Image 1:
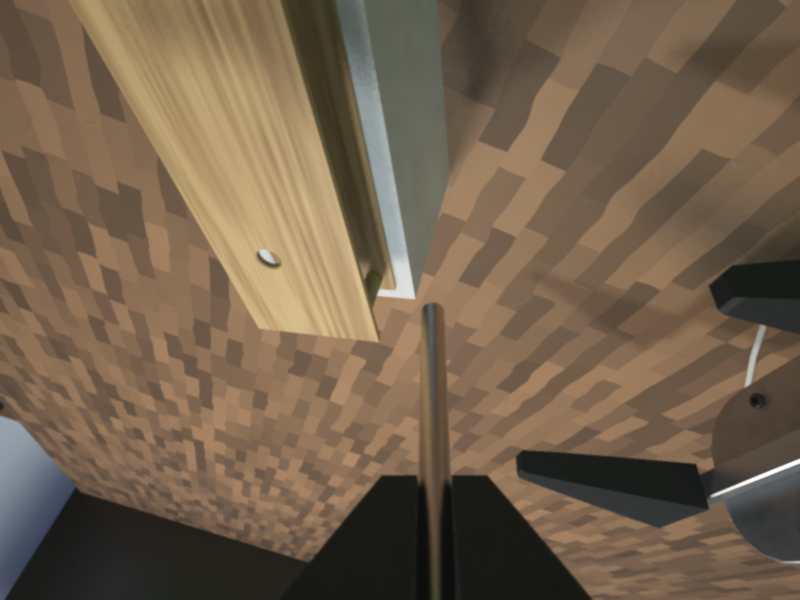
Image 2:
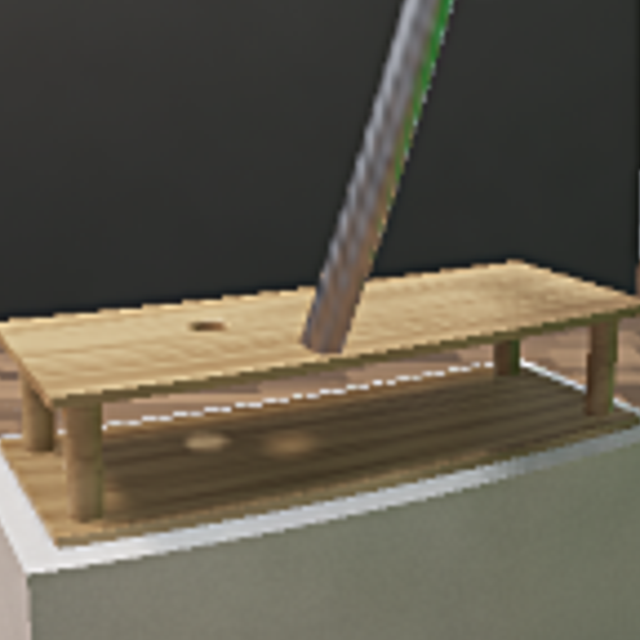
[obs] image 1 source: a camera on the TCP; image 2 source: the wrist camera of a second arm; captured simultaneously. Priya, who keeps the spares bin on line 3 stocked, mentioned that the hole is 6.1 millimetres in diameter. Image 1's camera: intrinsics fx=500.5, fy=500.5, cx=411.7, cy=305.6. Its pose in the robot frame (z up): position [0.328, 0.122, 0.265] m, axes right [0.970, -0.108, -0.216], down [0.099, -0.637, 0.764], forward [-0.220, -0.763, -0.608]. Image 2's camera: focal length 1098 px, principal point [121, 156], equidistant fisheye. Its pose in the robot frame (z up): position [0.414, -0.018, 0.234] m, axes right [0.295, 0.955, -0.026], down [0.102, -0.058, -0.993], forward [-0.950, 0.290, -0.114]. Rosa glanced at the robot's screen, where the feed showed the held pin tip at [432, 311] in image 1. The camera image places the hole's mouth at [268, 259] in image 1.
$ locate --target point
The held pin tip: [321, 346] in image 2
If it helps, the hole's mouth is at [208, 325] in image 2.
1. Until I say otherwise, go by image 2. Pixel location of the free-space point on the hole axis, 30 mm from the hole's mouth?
[205, 124]
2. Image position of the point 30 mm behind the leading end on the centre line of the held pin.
[402, 89]
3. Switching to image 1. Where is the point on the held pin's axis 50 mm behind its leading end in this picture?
[435, 533]
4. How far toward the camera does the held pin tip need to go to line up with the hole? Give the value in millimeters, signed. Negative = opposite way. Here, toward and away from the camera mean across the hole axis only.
-15.8
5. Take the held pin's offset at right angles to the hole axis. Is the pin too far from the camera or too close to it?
Too close to the camera, by 15.8 mm.
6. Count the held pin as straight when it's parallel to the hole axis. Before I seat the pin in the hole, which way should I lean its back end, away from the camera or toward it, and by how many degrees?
Away from the camera, by 17 degrees.
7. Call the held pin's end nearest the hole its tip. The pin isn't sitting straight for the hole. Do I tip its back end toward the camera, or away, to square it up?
Away
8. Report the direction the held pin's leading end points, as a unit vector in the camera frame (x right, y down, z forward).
[0.03, -0.61, 0.79]
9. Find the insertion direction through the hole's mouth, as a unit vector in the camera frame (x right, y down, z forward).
[0.22, -0.76, 0.61]
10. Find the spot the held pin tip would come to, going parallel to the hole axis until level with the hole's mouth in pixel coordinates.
[439, 283]
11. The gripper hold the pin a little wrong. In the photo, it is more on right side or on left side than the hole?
Right side
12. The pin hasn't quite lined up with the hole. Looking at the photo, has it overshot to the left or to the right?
It has overshot to the right.
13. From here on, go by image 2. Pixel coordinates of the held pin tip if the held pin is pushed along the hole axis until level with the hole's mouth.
[319, 417]
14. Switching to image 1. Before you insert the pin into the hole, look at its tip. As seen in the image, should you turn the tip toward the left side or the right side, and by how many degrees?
The right side, 5 degrees
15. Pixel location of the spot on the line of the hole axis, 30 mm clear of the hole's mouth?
[211, 362]
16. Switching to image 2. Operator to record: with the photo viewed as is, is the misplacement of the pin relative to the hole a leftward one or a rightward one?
Rightward
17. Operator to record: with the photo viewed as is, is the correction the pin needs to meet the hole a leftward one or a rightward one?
Leftward
